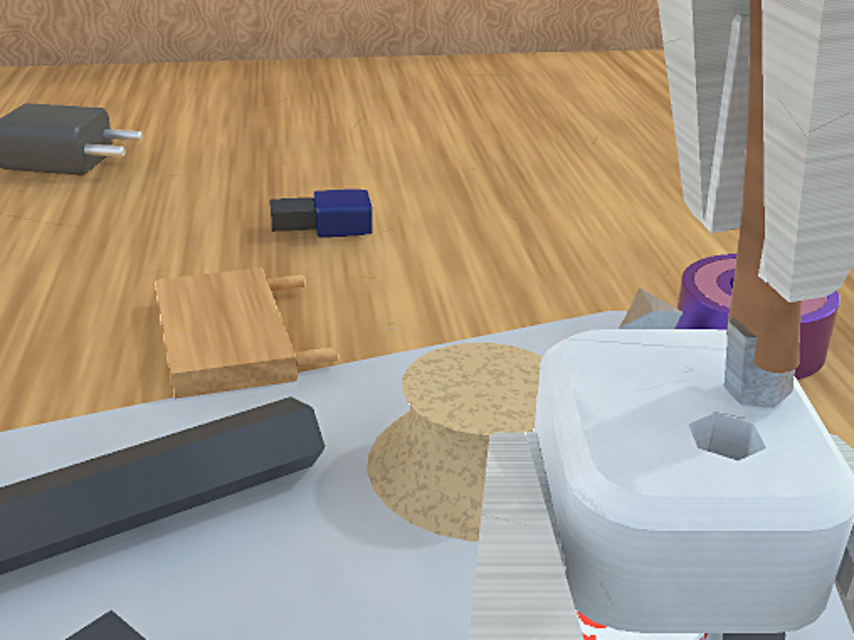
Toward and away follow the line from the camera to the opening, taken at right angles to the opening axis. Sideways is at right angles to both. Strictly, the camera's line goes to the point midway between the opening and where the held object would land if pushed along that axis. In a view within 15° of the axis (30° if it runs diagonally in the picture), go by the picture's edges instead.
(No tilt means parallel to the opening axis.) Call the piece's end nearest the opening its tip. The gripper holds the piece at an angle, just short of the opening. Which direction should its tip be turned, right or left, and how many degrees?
Left, 6 degrees
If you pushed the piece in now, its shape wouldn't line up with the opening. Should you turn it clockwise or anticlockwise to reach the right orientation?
Turn it clockwise.
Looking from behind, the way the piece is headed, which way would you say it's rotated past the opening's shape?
Counterclockwise.
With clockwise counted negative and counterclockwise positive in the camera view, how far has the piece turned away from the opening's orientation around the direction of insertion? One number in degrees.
+12°
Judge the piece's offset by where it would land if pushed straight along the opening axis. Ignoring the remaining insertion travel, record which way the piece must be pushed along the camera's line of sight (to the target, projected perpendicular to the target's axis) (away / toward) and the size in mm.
Toward, 9 mm
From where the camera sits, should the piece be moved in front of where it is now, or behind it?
in front
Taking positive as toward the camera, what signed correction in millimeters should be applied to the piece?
+9 mm
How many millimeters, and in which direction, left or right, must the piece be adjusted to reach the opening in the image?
2 mm, left
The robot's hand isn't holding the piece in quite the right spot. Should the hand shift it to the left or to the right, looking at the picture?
It should shift it to the left.
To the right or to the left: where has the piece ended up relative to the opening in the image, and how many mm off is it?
To the right, 2 mm
